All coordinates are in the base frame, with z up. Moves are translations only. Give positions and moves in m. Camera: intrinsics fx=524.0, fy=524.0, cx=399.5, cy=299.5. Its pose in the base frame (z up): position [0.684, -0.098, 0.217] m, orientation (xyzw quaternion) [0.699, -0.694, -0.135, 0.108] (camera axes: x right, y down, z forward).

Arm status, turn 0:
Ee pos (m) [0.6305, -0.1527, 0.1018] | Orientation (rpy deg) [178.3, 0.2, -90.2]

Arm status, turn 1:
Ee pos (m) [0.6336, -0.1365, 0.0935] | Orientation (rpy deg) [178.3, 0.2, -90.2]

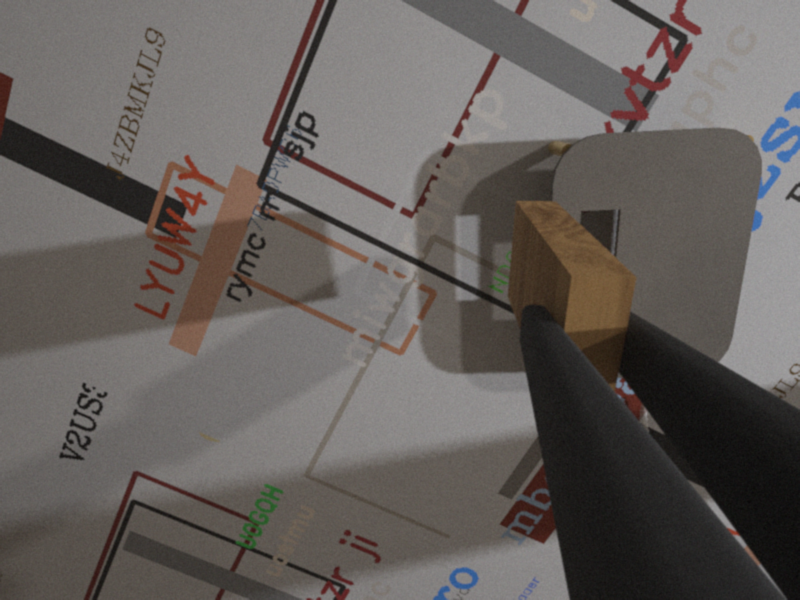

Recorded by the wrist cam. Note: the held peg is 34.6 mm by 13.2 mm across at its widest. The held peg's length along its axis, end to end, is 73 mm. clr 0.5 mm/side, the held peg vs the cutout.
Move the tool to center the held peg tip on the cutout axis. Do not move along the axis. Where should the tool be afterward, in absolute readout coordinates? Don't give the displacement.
[0.6277, -0.1644, 0.0935]
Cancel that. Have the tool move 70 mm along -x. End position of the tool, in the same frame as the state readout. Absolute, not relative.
[0.5636, -0.1365, 0.0935]
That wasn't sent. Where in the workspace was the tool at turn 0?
[0.6305, -0.1527, 0.1018]
